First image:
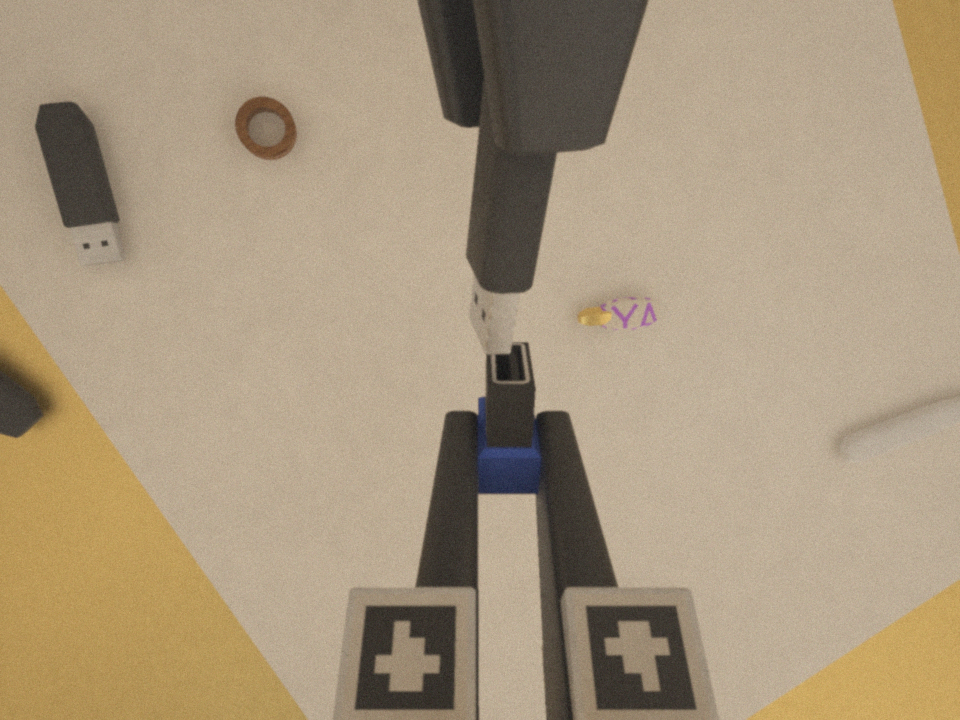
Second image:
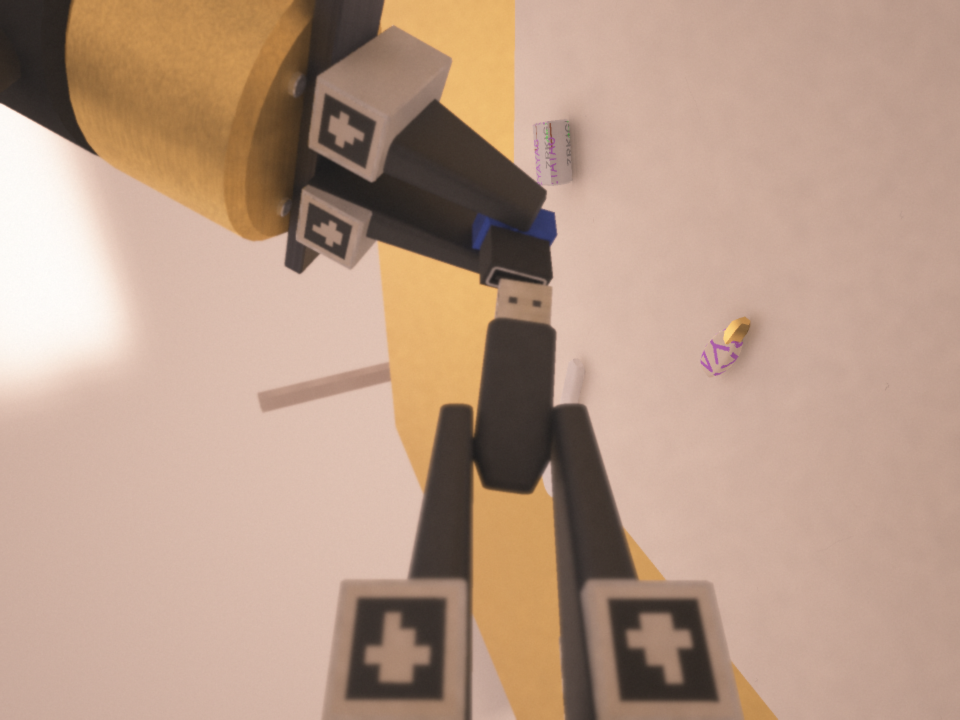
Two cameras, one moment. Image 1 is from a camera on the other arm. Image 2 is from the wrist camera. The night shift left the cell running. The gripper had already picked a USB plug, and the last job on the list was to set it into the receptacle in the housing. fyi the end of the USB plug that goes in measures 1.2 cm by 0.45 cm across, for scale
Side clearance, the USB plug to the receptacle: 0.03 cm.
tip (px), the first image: (488, 335)
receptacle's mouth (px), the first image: (509, 362)
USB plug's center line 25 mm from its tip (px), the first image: (508, 193)
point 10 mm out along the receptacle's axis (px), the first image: (511, 311)
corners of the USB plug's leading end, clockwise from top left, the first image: (468, 317), (492, 316), (510, 354), (484, 355)
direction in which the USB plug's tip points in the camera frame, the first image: [-0.11, 0.81, 0.58]
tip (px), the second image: (524, 288)
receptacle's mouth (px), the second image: (516, 282)
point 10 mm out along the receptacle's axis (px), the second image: (517, 313)
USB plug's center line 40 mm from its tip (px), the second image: (511, 450)
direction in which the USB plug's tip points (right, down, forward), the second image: [0.11, -0.85, 0.52]
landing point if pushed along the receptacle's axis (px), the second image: (523, 271)
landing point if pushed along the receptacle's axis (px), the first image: (488, 361)
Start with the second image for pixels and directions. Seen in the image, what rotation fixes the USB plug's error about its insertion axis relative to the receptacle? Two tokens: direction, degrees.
clockwise 14
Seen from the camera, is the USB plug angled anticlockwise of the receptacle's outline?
Yes
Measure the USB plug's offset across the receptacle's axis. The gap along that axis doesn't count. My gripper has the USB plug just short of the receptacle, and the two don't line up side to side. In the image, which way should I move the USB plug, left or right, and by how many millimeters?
Left, 1.9 mm
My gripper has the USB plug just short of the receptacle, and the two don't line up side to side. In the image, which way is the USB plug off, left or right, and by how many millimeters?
Right, 1.9 mm
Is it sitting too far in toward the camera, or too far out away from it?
Too far in toward the camera
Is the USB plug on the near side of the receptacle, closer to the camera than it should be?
Yes
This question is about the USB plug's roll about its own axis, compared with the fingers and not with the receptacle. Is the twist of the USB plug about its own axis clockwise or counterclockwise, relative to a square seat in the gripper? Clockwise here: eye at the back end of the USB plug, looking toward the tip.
clockwise
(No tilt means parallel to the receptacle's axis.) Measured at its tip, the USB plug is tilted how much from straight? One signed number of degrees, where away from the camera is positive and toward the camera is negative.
-4°
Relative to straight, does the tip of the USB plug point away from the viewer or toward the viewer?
toward
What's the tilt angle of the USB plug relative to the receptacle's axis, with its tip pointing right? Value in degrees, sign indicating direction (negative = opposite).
6
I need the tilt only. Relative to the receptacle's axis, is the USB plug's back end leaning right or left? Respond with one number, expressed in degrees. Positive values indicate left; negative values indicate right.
6
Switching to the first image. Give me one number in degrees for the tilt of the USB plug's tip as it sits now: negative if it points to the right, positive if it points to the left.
+6°
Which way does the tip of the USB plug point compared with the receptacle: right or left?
Left
